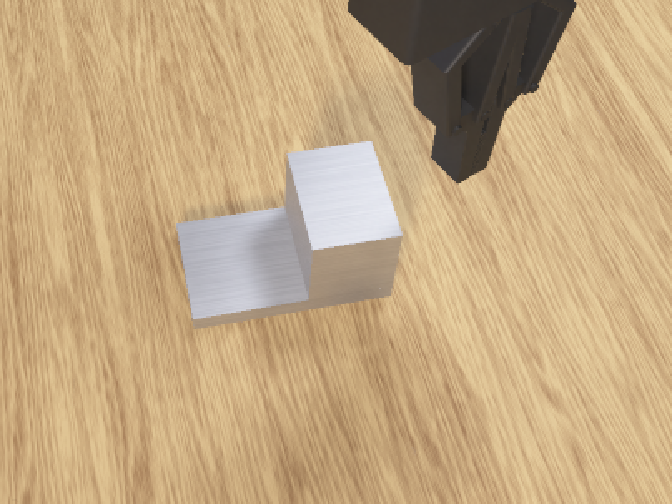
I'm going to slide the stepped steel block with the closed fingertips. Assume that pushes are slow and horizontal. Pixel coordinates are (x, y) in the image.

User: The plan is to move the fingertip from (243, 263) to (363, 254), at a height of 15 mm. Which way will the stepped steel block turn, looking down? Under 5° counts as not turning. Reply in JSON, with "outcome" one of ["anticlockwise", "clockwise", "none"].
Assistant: {"outcome": "anticlockwise"}

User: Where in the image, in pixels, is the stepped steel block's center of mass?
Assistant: (320, 233)

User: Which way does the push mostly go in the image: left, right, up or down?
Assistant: right
